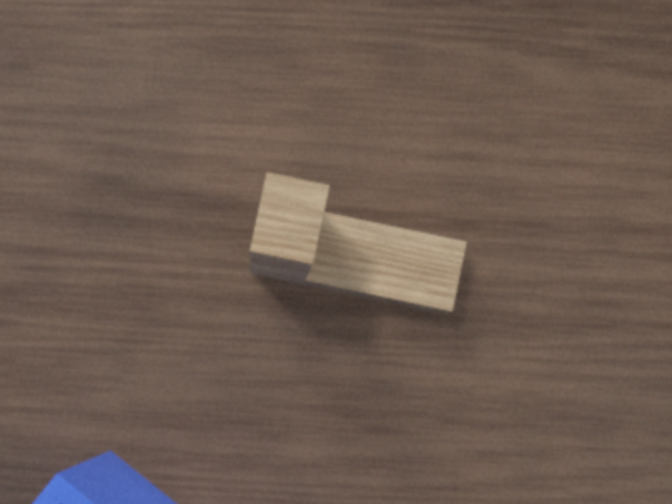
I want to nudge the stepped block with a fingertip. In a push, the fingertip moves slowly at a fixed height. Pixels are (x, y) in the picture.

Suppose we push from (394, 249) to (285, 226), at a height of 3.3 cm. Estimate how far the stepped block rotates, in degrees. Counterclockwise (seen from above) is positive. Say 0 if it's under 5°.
0
